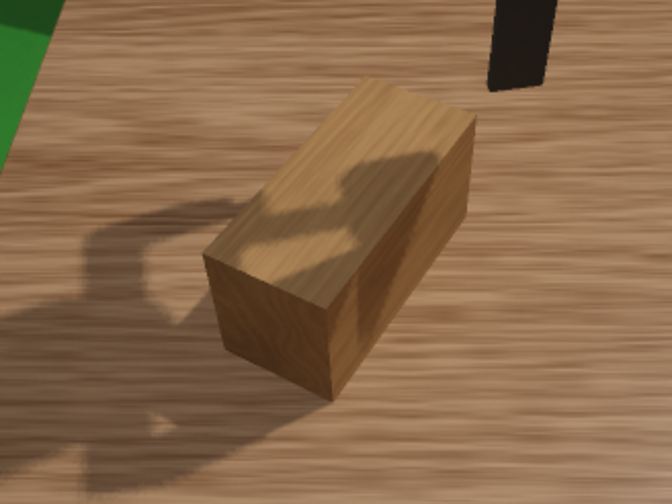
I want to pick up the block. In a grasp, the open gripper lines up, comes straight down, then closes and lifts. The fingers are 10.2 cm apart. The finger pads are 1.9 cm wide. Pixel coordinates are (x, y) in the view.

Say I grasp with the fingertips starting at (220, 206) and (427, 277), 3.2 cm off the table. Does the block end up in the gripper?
Yes
